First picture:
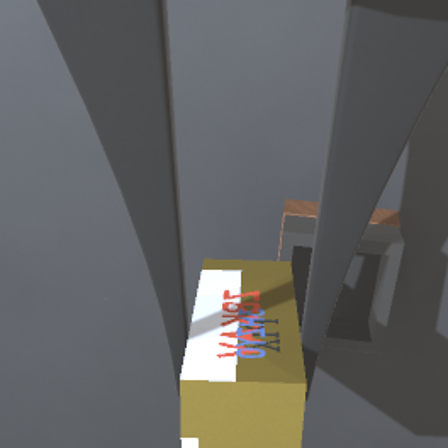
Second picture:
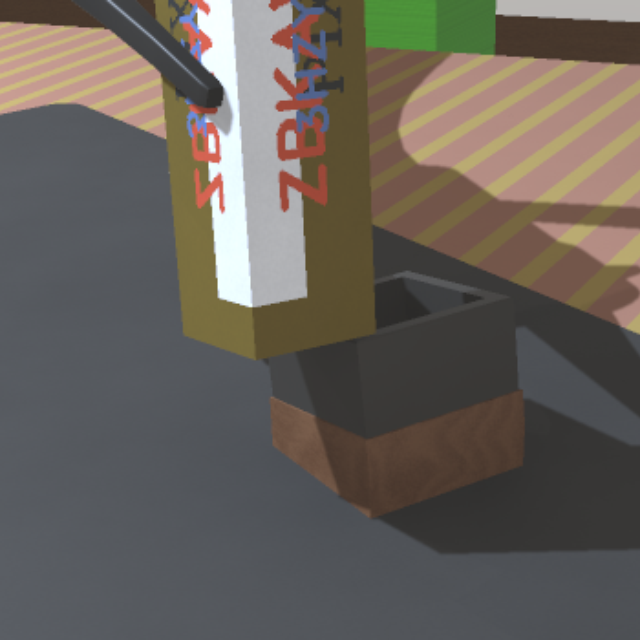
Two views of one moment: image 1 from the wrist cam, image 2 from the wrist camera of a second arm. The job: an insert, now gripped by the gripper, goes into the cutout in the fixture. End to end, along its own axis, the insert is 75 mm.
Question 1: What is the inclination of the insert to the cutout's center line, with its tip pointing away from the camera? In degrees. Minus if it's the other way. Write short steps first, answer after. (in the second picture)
If it were straight, the insert would be seen about 74° from end-on
It's seen about 76° from end-on
Its back end leans 76 - 74 = 2° farther from the camera, so its tip points closer to the camera
=> -2

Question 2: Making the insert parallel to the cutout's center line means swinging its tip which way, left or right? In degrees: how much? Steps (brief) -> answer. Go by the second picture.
Tip at (278, 334)
50 mm back along its center line: (260, 52)
If it were straight, that would be at (242, 54)
The difference has a component of 18.0 px right
At about 5.79 px/mm, that's 18.0 / 5.79 = 3.1 mm
Its back end leans asin(3.1 / 50) = 4° that way, so its tip points left
=> Right, 4°

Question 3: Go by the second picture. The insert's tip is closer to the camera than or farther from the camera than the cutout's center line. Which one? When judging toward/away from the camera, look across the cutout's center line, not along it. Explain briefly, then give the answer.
The second picture: tip at (278, 334), cutout at (384, 303)
The first picture: tip at (245, 300), cutout at (333, 295)
Let g be the gap along the axis, d the offset away from the second picture's camera, and s the offset to the right in the second picture
s ≈ -20.8 mm
In the second picture it looks -3.6 mm out along the axis: 0.97 g + 0.26 d + 0.01 s = -3.6
In the first picture it looks -0.8 mm out along the axis: 0.37 g - 0.69 d + 0.63 s = -0.8
Solving: g = 1.1 mm, d = -17.2 mm
=> Closer

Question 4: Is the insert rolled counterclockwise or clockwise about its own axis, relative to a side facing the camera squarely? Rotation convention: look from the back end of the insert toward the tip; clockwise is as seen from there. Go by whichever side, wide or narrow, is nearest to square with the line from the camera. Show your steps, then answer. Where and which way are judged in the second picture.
Across its tip, its midline runs from (218, 347) to (335, 322)
Square to the camera, that would run from (208, 338) to (347, 330)
So it's rolled about 32° counterclockwise
=> Counterclockwise

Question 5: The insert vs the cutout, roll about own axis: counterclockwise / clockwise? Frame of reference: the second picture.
Counterclockwise

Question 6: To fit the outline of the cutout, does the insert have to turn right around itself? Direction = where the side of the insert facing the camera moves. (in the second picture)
No
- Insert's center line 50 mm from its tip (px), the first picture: (243, 378)
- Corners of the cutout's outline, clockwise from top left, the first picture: (293, 245), (389, 255), (371, 342), (282, 332)
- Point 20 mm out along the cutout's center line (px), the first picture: (335, 322)
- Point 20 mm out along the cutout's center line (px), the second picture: (374, 201)
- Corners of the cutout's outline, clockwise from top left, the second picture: (286, 308), (403, 276), (486, 298), (362, 333)
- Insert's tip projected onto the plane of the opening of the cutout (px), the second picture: (278, 340)
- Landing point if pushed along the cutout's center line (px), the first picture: (246, 299)
